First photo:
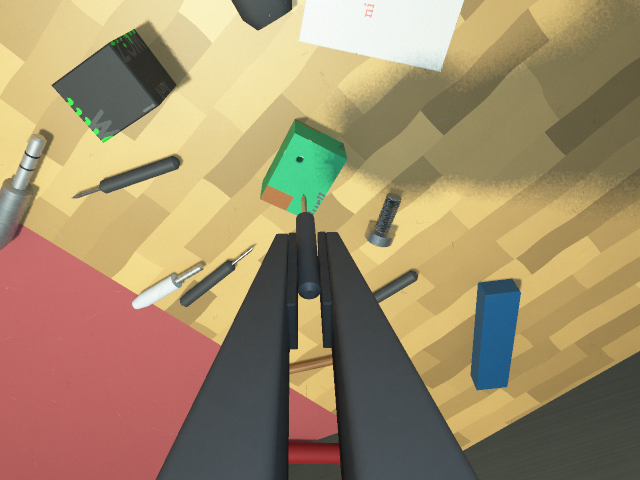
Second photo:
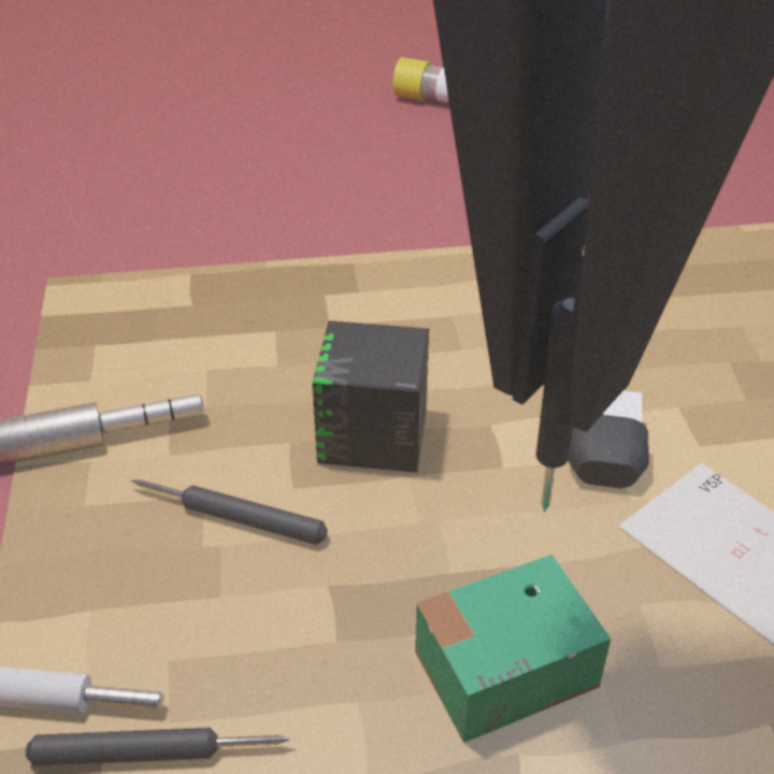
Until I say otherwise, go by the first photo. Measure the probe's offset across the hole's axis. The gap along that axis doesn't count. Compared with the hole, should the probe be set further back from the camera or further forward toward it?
Further forward
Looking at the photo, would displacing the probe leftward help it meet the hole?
Yes
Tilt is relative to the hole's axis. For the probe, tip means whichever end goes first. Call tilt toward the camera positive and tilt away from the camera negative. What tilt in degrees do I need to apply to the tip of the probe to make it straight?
-3.2°
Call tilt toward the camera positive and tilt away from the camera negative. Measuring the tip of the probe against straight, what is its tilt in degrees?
+3.2°
